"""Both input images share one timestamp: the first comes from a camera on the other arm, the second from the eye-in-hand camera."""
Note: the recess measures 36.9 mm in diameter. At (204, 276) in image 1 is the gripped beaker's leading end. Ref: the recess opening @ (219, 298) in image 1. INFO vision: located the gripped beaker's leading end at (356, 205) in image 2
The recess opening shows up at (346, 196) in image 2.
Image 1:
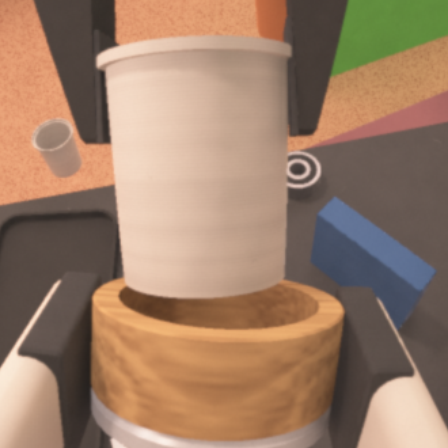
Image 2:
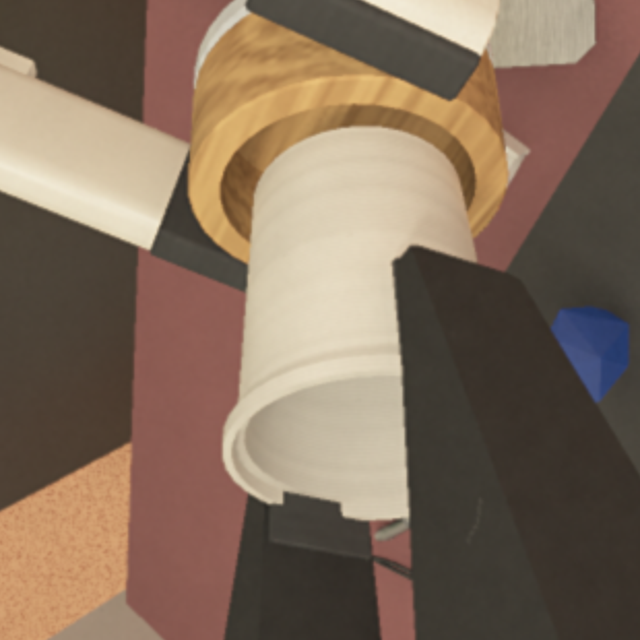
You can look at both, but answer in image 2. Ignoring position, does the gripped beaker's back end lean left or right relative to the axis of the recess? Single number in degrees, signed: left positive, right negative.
-1

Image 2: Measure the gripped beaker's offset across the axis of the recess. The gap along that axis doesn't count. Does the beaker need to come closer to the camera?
No.

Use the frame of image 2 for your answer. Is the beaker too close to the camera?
Yes.

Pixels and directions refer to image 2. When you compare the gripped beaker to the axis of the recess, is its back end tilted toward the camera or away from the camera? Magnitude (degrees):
5 degrees toward

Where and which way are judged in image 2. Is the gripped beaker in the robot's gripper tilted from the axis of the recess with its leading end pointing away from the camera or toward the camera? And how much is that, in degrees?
5 degrees away
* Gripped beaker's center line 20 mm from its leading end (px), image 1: (200, 166)
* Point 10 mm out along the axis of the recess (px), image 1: (222, 244)
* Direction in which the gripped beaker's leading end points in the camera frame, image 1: [0.04, 1.00, 0.02]
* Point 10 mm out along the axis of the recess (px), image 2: (349, 252)
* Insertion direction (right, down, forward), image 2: [0.01, -0.88, 0.48]
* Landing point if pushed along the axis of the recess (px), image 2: (355, 183)
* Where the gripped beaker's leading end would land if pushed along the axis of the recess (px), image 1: (203, 296)
